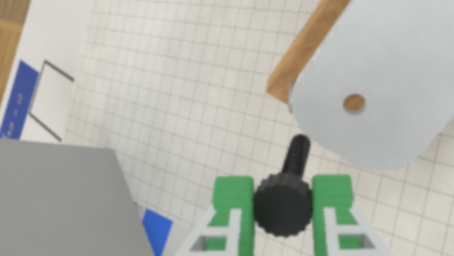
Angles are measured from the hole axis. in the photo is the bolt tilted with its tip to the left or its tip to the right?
right
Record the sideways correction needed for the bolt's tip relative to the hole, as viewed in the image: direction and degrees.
Left, 8°
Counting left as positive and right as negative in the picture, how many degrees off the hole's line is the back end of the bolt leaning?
8°
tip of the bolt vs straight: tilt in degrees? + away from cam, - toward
+3°
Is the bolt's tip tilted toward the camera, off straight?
No.
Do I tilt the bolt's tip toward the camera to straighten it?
Yes.
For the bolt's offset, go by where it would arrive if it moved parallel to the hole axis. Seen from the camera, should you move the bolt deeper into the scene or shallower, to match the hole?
Shallower
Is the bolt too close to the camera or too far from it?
Too far
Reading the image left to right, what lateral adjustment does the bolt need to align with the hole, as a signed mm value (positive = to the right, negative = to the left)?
+17.3 mm
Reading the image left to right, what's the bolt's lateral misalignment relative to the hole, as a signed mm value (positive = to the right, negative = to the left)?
-17.3 mm
